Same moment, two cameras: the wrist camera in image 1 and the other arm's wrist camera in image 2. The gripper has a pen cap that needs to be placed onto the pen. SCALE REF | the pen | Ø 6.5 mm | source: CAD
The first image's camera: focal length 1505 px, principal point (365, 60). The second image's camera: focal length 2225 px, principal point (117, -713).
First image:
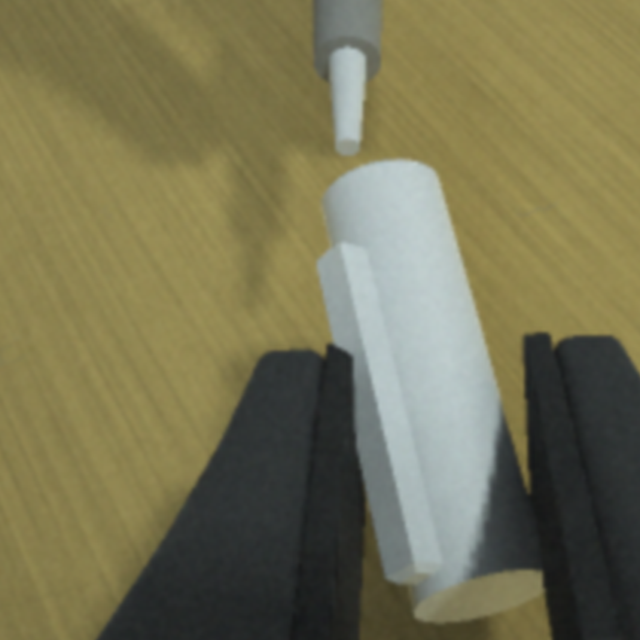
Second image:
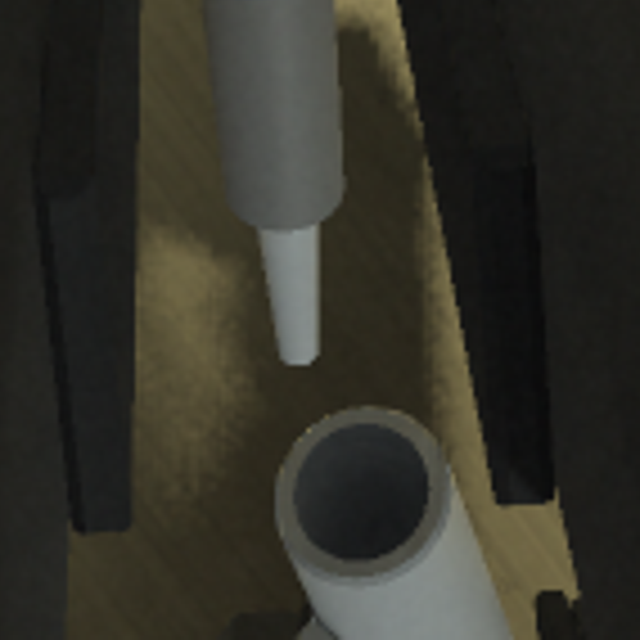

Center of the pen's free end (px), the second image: (298, 350)
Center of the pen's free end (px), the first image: (347, 147)
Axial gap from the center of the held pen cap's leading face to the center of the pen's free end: 7 mm
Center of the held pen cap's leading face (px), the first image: (379, 191)
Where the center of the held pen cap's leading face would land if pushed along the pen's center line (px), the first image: (377, 126)
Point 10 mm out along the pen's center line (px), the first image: (347, 241)
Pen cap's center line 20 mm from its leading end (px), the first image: (441, 435)
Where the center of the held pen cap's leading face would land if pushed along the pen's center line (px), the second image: (352, 382)
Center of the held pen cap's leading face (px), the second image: (361, 490)
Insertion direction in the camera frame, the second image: [-0.10, -0.94, -0.33]
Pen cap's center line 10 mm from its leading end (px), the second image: (404, 594)

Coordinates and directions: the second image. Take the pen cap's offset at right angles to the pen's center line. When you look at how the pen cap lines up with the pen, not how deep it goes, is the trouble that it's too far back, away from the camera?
No

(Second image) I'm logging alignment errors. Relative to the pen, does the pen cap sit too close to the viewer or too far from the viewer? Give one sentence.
It sits too close to the viewer.
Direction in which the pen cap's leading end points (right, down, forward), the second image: [-0.28, -0.82, -0.50]

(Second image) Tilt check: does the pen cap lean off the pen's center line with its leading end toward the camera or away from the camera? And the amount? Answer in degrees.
12° toward

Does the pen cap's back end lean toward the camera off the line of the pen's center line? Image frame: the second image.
No

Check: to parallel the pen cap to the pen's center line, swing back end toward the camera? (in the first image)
Yes

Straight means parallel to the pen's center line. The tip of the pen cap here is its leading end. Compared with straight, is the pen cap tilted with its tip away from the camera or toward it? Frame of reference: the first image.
It's tilted with its tip toward the camera.

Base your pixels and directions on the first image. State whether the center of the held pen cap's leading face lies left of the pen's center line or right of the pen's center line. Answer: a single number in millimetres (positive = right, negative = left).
2

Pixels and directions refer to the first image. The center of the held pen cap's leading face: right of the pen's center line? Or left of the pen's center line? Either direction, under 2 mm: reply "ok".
Right
